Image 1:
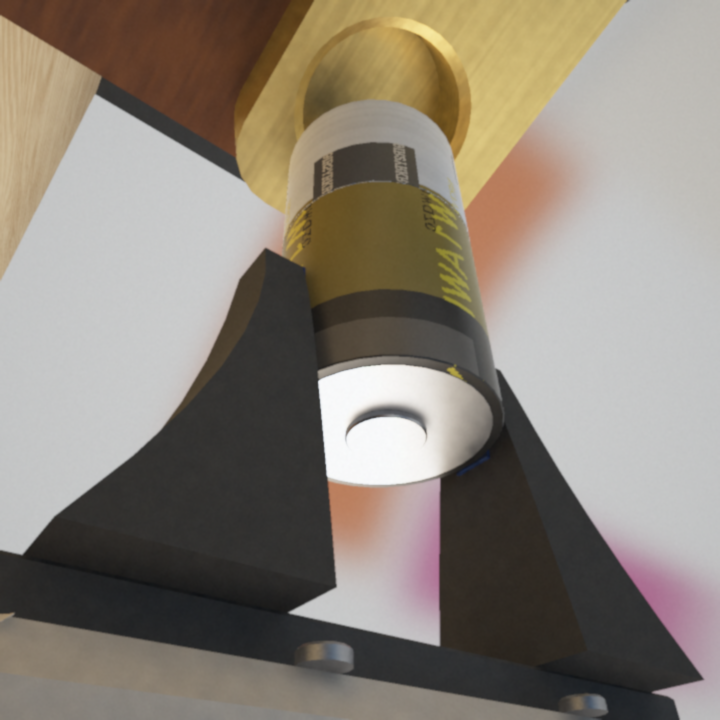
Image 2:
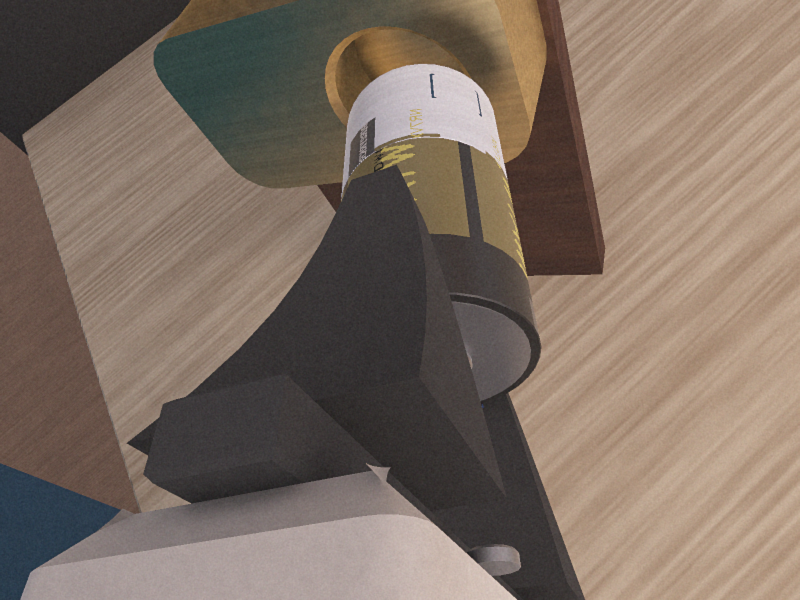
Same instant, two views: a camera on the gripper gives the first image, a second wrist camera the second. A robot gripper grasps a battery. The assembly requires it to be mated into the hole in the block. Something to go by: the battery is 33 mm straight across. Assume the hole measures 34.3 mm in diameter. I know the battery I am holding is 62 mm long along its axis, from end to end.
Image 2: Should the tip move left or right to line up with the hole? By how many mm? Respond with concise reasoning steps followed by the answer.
Tip at x=421, y=133, hole at x=400, y=100
Gap along the axis ≈ 13.7 mm
Pushed straight in, it lands at x=435, y=93
Its miss has a component of 30.5 px right
Scale that way ≈ 4.21 px/mm
Offset = 30.5 / 4.21 = 7.2 mm
So: 7.2 mm left
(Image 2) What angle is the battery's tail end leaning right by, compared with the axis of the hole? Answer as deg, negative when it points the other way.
13
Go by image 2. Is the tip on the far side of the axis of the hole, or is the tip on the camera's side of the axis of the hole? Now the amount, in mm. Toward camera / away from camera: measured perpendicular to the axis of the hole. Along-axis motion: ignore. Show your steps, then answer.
Image 2: tip at x=421, y=133, hole at x=400, y=100
Image 1: tip at x=371, y=176, hole at x=384, y=118
Let g be the gap along the axis, d the offset away from image 2's camera, and s the offset to the right in image 2
s ≈ 7.2 mm
In image 2 it looks 4.7 mm out along the axis: 0.67 g + 0.74 d - 0.03 s = 4.7
In image 1 it looks 6.6 mm out along the axis: 0.32 g - 0.87 d - 0.38 s = 6.6
Solving: g = 13.6 mm, d = -5.7 mm
So: 5.7 mm to the camera's side
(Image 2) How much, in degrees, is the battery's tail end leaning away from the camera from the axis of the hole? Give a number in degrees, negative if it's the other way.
-13
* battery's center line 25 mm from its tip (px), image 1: x=376, y=260
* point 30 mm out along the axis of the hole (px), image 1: x=419, y=162
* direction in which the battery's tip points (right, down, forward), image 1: [-0.02, -0.77, 0.64]
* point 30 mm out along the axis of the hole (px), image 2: x=364, y=191
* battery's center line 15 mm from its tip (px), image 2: x=423, y=175
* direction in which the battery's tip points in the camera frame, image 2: [-0.02, -0.77, 0.64]
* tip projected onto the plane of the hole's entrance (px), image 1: x=359, y=156
